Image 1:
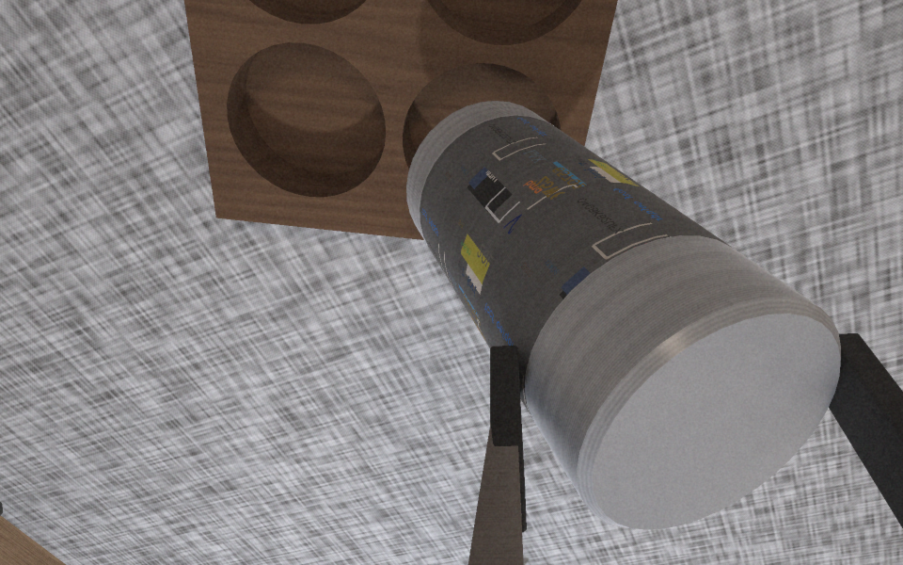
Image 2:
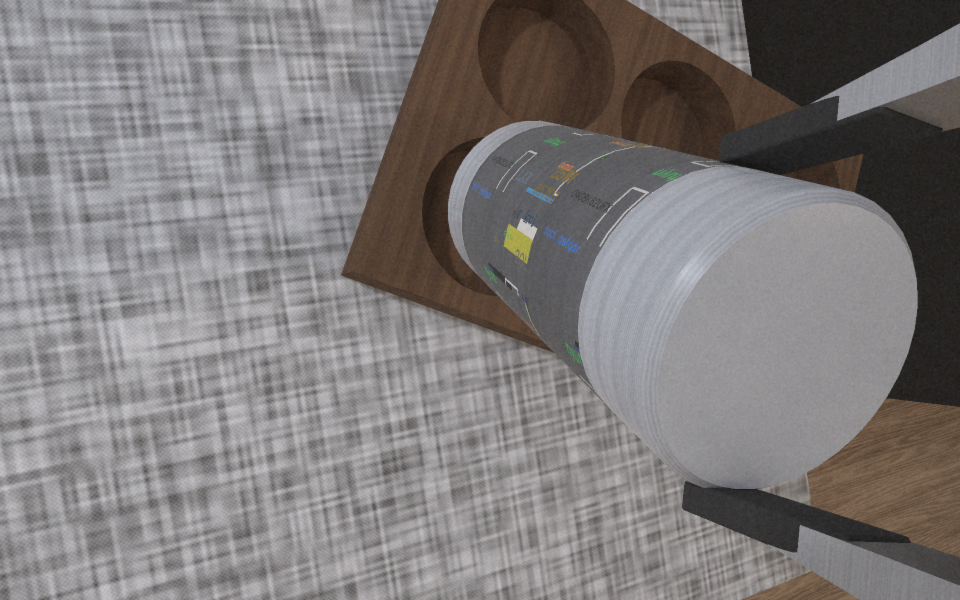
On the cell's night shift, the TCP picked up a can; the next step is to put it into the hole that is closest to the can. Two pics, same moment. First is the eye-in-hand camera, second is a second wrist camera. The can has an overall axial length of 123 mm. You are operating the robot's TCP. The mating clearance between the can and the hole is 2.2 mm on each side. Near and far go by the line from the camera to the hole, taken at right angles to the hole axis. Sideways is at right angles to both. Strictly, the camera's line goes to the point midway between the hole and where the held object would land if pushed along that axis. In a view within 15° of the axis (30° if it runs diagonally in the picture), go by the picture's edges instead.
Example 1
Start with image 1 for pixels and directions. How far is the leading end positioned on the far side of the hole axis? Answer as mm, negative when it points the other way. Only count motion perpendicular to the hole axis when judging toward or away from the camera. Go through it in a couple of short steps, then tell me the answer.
Image 1: leading end at (483, 181), hole at (481, 144)
Image 2: leading end at (526, 206), hole at (498, 216)
Let g be the gap along the axis, d the offset away from image 1's camera, and s the offset to the right in image 1
s ≈ 1.3 mm
In image 1 it looks 12.3 mm out along the axis: 0.38 g + 0.93 d - 0.01 s = 12.3
In image 2 it looks 10.0 mm out along the axis: 0.42 g - 0.74 d - 0.53 s = 10.0
Solving: g = 28.4 mm, d = 1.7 mm
So: +1.7
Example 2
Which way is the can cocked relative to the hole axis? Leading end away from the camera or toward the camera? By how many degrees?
Away, 3°
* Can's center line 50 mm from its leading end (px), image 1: (547, 248)
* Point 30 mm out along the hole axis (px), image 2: (534, 203)
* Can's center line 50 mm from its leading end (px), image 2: (595, 244)
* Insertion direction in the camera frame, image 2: [-0.37, 0.03, 0.93]
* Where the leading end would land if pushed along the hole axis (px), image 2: (494, 218)
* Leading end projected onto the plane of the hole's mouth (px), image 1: (484, 148)
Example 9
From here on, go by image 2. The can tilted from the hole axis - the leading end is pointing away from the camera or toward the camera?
Away
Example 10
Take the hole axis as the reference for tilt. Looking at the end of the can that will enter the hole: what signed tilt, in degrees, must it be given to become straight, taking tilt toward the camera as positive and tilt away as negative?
11°
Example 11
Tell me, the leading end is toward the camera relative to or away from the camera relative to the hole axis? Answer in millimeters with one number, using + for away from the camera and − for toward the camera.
-2.2
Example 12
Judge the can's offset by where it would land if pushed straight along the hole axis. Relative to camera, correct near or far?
Far
